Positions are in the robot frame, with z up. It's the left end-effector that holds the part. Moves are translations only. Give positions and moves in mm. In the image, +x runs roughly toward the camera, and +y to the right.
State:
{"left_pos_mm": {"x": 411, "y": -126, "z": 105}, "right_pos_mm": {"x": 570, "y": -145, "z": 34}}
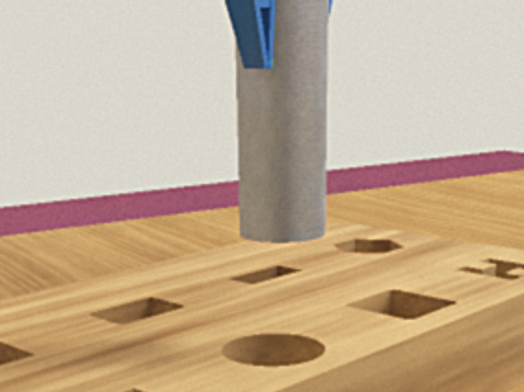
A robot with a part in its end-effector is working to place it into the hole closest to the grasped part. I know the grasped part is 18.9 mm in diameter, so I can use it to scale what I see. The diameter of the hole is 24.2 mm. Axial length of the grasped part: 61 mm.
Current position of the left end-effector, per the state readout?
{"x": 411, "y": -126, "z": 105}
